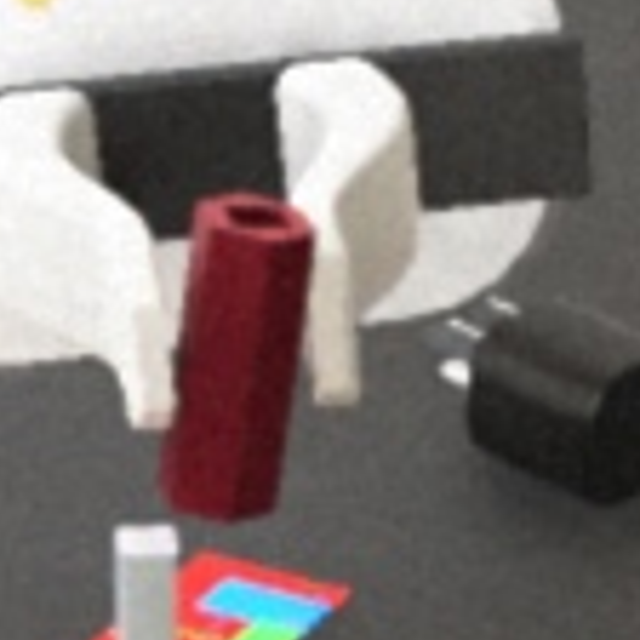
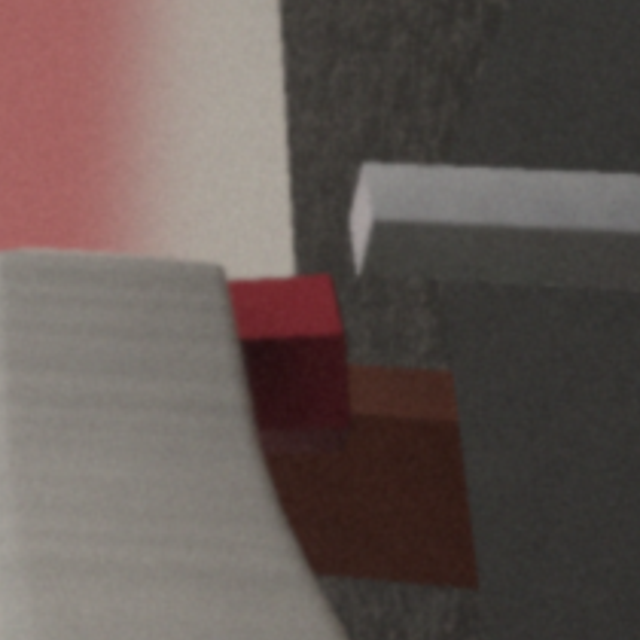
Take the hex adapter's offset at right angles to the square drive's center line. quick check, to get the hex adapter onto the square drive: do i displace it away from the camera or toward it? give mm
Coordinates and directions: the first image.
toward the camera, 8.1 mm

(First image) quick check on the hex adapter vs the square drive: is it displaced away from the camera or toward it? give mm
away from the camera, 8.1 mm

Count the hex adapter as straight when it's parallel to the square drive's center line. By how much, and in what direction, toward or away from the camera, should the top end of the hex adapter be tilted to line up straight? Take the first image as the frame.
3° toward the camera

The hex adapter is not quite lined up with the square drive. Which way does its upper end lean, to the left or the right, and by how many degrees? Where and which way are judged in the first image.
To the right, 7°

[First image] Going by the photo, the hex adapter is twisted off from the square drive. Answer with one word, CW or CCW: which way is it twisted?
CCW

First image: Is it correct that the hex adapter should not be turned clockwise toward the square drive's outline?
No

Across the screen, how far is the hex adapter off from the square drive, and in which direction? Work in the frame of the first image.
7.6 mm to the right
